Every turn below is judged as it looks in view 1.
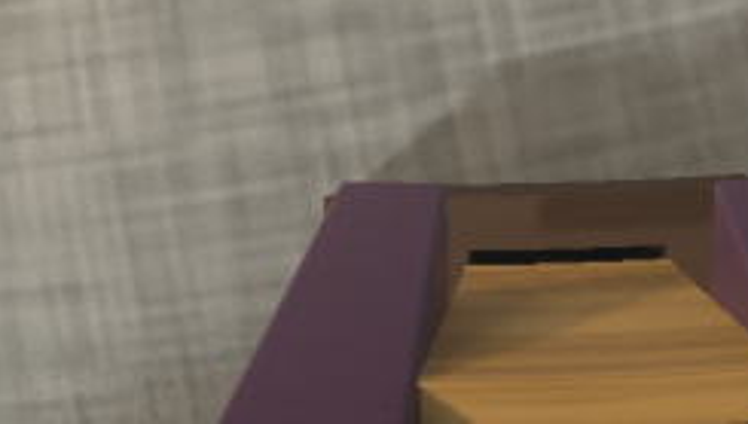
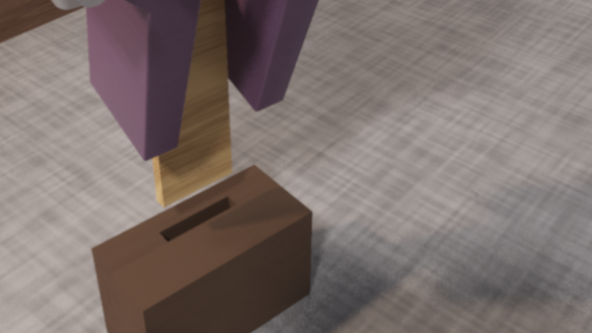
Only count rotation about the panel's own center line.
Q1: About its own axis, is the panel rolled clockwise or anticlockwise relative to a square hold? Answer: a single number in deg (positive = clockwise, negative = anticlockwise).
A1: -1
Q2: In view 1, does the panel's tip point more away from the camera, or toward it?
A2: Away
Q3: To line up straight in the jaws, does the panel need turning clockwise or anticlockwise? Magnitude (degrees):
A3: Clockwise, 1 degree
